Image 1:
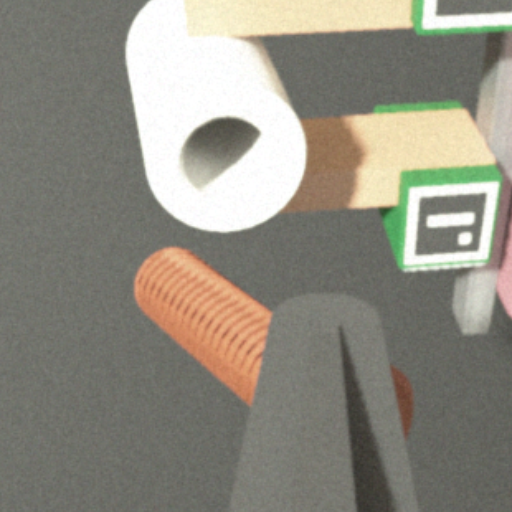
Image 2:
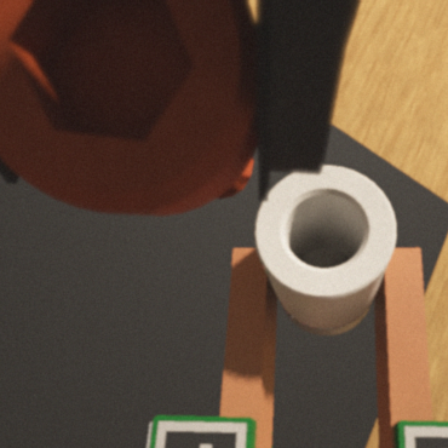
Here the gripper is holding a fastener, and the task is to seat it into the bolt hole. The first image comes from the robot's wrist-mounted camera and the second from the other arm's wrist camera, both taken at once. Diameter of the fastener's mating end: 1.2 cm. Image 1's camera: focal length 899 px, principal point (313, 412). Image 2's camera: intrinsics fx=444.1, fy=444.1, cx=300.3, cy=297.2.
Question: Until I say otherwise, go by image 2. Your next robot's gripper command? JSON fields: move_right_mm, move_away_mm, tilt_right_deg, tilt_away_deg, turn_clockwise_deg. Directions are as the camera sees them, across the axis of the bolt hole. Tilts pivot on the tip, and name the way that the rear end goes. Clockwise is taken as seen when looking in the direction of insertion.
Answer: {"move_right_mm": 14.0, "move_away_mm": -15.4, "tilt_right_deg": 0, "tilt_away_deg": 24, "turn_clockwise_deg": 0}
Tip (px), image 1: (168, 282)
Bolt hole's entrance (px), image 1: (228, 162)
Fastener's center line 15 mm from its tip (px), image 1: (217, 322)
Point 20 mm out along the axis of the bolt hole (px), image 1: (251, 236)
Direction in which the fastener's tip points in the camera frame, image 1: [-0.58, -0.48, 0.66]
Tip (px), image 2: (218, 162)
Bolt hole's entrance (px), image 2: (324, 228)
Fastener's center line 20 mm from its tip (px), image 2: (194, 141)
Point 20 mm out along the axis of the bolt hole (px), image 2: (322, 164)
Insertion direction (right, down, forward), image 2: [0.06, 0.23, 0.97]
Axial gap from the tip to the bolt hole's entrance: 2.3 mm
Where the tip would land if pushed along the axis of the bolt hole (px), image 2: (221, 169)
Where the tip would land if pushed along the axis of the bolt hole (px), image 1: (166, 273)
